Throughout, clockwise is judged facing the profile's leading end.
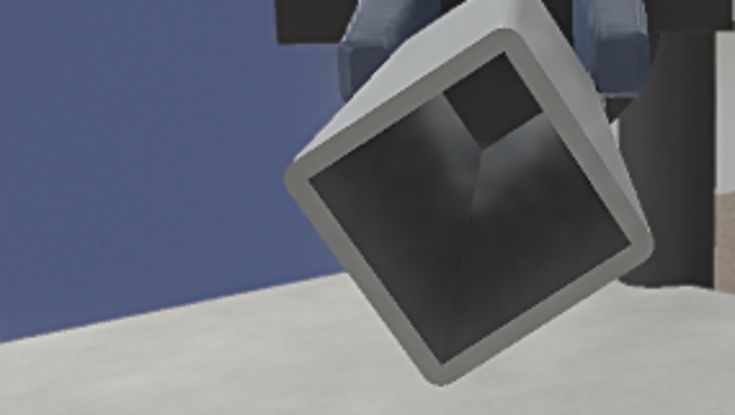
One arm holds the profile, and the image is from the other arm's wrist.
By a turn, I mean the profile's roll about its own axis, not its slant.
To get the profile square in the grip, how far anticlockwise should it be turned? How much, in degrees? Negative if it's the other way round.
-31
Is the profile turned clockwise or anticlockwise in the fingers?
Anticlockwise
